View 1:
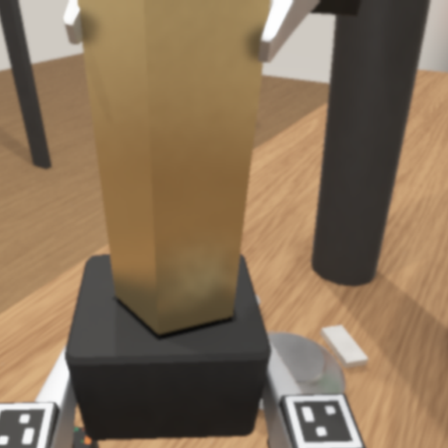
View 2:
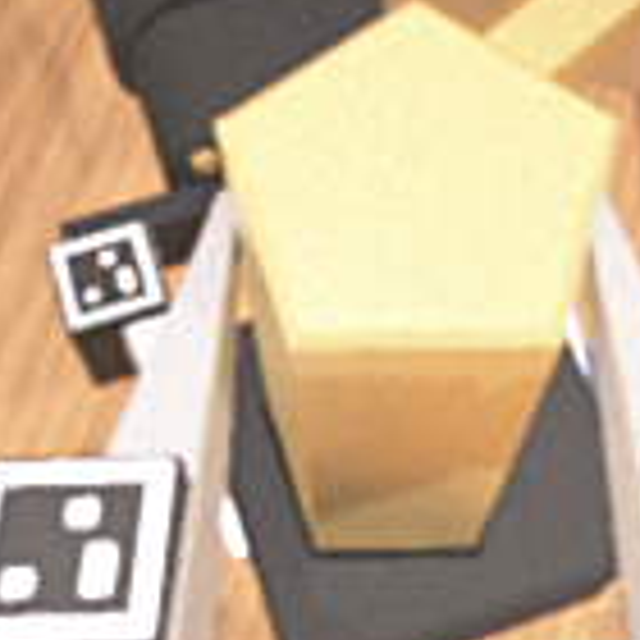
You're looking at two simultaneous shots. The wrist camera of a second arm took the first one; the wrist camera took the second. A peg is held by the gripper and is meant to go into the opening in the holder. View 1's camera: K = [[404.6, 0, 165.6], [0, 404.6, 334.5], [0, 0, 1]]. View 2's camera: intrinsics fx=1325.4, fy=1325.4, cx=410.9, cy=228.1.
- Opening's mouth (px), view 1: (177,296)
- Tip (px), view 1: (177,296)
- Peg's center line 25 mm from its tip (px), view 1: (177,224)
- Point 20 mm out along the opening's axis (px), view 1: (177,241)
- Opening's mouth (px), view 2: (392,444)
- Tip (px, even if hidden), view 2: (393,444)
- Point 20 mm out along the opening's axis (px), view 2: (397,406)
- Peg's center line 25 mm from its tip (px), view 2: (398,395)
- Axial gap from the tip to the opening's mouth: 0.2 mm
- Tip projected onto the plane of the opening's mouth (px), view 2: (393,444)
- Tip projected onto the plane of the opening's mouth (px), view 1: (177,296)
